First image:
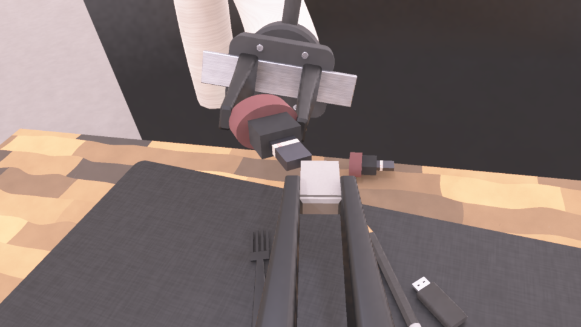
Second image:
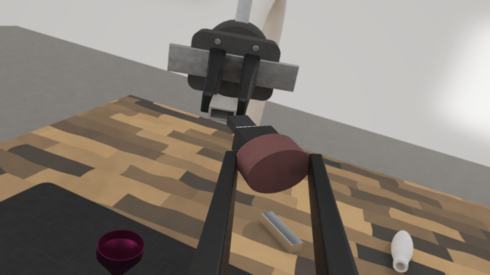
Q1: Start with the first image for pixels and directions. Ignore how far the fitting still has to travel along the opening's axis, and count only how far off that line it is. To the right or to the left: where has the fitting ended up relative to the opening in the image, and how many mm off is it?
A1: To the left, 9 mm
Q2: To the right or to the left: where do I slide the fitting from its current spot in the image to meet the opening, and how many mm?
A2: To the right, 9 mm
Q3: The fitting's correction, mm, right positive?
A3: 9 mm
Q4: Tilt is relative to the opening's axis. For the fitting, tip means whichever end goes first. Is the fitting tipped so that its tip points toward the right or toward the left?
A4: Its tip points toward the right.
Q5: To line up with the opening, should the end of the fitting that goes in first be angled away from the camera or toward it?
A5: away
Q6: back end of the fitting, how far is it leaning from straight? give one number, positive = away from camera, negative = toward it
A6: +7°
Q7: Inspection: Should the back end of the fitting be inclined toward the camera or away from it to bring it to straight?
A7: The back end should be inclined 7° toward the camera.
